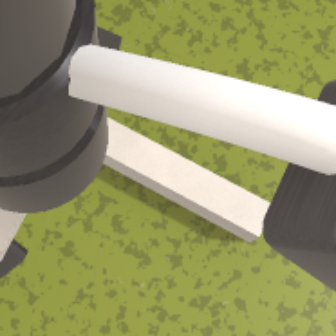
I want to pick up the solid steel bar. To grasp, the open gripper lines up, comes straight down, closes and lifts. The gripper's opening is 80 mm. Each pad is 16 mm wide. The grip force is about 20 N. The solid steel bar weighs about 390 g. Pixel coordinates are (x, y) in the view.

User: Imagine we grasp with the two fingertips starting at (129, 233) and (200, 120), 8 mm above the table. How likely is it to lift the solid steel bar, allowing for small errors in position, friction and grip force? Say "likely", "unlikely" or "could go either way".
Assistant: likely
